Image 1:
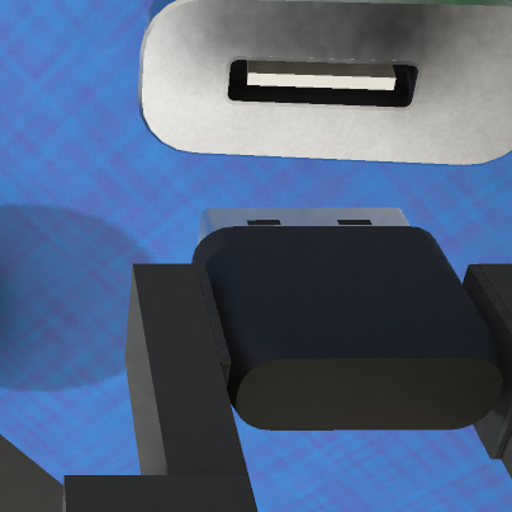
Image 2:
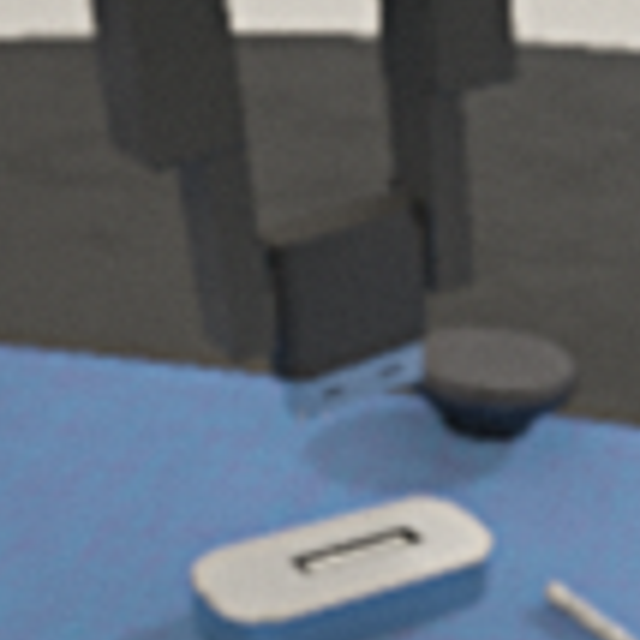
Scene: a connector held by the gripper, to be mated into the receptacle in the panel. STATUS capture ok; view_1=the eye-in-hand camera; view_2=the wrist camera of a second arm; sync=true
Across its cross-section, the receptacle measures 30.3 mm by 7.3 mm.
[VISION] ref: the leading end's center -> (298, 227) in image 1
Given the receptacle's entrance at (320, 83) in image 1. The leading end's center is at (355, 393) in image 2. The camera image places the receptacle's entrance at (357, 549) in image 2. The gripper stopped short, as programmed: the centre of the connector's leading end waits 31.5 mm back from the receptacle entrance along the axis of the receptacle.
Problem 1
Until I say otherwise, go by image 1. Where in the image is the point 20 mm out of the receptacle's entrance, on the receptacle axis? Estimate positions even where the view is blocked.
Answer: (328, 136)
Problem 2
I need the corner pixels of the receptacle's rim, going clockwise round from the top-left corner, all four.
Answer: (230, 59), (419, 65), (410, 107), (226, 100)
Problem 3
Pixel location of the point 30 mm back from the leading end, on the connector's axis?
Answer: (349, 349)
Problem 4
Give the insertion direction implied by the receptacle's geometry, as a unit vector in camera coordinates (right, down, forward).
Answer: [0.17, -0.61, 0.77]
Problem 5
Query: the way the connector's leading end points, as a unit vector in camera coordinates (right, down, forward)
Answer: [0.00, -0.62, 0.78]
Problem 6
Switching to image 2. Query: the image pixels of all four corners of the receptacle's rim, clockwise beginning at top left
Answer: (287, 559), (407, 526), (426, 540), (304, 575)
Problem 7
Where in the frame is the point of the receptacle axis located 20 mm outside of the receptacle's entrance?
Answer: (362, 465)
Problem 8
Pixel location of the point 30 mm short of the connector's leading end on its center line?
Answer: (340, 261)
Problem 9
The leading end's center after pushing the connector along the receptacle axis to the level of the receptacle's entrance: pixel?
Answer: (348, 526)
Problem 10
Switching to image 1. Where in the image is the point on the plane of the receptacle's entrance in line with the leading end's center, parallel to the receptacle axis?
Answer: (290, 135)
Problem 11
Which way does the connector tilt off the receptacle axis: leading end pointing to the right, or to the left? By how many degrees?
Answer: Left, 9°
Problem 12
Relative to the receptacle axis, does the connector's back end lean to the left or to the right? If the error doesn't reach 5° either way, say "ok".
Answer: Right
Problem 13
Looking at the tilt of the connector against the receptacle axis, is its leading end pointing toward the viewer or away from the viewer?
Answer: Toward
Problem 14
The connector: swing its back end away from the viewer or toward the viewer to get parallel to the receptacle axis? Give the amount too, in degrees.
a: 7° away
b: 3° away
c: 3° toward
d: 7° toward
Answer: c
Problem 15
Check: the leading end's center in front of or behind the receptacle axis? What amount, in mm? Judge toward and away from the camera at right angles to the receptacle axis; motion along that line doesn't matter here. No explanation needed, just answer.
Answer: Behind, 8.5 mm
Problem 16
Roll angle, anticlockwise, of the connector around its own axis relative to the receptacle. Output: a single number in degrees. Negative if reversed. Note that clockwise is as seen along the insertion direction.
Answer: -2
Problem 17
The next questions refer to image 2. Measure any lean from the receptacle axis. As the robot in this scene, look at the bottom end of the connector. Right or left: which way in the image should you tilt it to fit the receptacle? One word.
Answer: left
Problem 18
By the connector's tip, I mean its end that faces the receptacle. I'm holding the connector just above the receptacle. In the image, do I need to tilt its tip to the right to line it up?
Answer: No
